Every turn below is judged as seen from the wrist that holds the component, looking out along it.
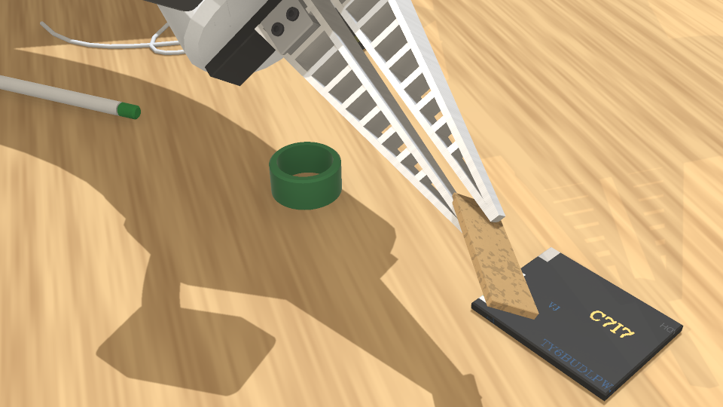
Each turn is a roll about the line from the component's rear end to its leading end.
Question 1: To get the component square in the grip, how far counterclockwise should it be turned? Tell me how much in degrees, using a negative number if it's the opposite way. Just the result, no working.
+19.8
